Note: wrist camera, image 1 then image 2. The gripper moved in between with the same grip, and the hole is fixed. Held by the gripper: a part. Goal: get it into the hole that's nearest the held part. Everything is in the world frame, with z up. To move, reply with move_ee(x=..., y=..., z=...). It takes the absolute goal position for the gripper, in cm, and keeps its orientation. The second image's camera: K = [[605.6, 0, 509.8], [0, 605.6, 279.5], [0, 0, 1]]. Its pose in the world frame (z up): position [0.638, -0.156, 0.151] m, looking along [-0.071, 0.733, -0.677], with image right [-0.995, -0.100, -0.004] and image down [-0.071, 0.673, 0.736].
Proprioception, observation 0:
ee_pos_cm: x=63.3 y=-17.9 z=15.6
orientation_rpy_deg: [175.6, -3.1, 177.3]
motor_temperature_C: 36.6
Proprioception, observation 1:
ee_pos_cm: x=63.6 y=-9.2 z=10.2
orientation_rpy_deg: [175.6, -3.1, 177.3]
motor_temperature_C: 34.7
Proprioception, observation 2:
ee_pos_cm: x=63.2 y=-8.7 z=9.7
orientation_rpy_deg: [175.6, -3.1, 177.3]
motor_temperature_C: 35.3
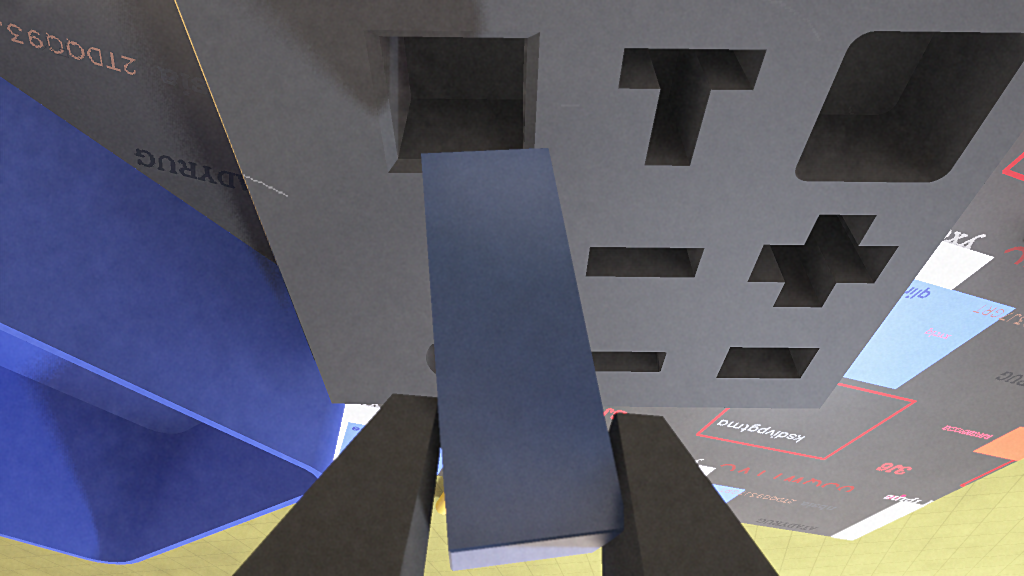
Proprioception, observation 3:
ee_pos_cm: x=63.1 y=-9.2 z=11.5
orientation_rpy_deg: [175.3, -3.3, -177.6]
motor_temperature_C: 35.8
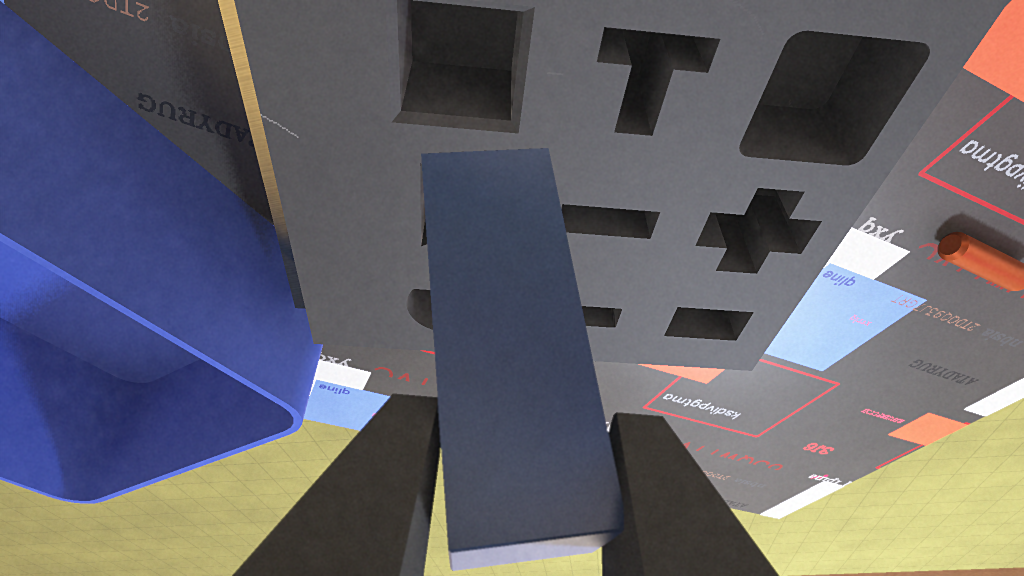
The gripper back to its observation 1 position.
move_ee(x=63.6, y=-9.2, z=10.2)
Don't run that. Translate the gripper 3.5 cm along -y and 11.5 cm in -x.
move_ee(x=51.6, y=-12.7, z=11.5)
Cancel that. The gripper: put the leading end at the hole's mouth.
move_ee(x=63.7, y=-9.4, z=8.3)
